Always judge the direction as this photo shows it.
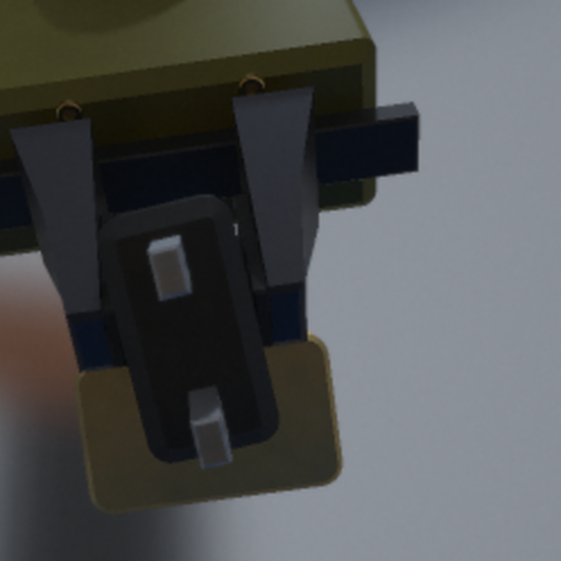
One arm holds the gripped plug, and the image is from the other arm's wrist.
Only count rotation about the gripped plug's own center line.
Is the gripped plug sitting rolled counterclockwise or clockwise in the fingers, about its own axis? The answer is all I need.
counterclockwise

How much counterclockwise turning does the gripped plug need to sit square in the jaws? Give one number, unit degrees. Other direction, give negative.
-6
